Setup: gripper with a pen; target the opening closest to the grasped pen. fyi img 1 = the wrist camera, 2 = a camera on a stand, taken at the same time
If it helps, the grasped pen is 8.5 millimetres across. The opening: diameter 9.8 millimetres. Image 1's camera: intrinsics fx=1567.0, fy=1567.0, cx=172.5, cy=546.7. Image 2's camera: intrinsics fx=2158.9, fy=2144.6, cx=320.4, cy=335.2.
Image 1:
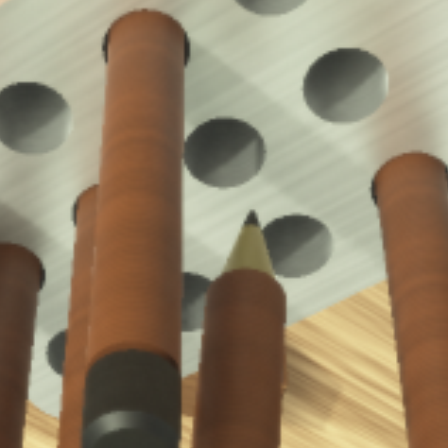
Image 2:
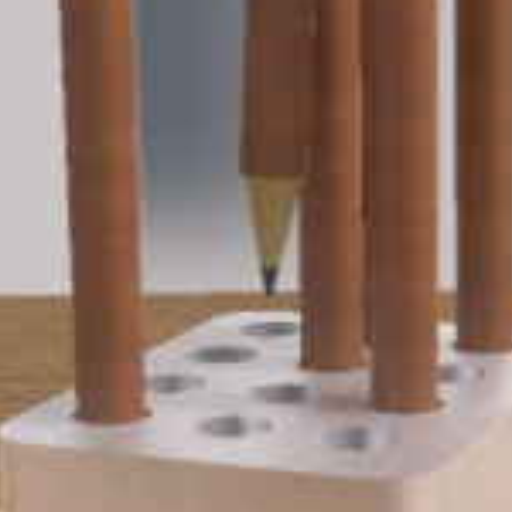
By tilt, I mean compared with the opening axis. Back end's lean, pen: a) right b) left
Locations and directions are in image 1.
b
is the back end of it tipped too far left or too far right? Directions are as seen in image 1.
left
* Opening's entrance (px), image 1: (224, 153)
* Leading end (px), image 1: (252, 213)
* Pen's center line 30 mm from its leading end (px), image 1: (239, 396)
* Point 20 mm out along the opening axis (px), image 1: (226, 259)
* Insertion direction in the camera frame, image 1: [0.01, -0.75, 0.66]
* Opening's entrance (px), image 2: (284, 393)
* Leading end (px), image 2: (268, 295)
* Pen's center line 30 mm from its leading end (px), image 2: (277, 55)
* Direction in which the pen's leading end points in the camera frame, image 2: [-0.04, 0.98, 0.19]
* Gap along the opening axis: 0.0134 m
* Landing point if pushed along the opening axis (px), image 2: (271, 399)
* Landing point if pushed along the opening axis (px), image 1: (249, 143)
